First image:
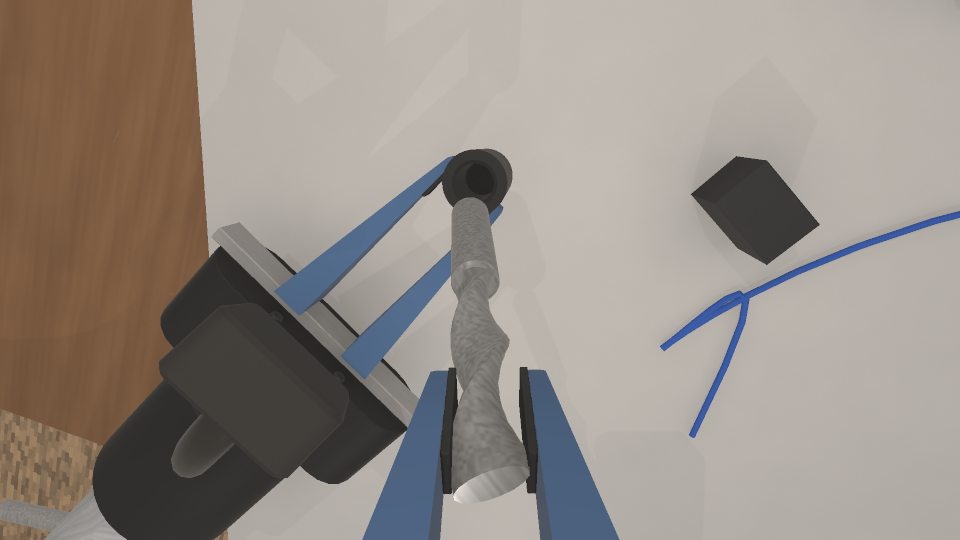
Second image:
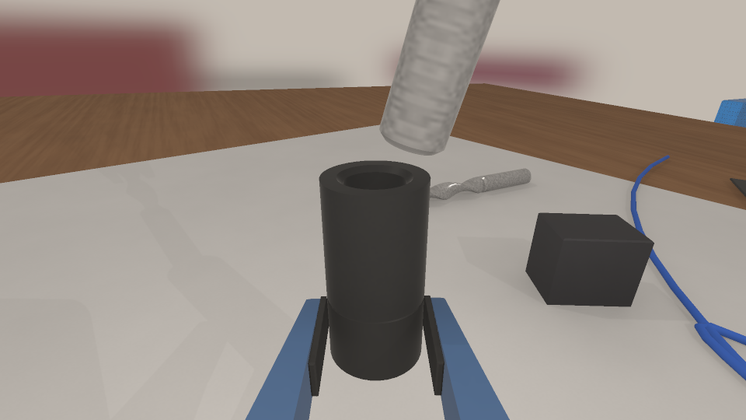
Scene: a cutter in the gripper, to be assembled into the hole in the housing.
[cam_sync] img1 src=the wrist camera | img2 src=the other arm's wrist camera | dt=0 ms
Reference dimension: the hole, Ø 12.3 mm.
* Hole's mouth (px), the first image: (474, 183)
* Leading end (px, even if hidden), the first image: (470, 213)
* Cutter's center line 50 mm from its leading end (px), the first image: (476, 296)
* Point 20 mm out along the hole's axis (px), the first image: (466, 188)
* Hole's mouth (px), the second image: (374, 176)
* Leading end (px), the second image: (410, 144)
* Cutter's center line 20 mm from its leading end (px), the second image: (452, 14)
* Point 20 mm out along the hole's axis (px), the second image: (374, 63)
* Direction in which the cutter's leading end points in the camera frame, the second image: [-0.26, 0.86, 0.44]
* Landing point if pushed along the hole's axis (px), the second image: (408, 187)
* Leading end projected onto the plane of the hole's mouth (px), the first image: (472, 210)

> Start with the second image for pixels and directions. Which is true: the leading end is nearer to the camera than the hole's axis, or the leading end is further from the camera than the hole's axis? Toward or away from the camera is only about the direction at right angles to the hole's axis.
Nearer

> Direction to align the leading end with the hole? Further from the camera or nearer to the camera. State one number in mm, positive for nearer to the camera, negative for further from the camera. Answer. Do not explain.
-6.2

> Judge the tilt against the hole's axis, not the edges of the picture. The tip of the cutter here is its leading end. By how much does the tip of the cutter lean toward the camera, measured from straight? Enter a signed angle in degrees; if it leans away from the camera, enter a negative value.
-3°

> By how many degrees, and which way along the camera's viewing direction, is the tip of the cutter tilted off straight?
3° away from the camera

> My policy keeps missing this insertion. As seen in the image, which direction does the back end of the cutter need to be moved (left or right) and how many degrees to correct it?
Left, 16 degrees

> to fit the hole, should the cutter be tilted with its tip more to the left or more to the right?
right
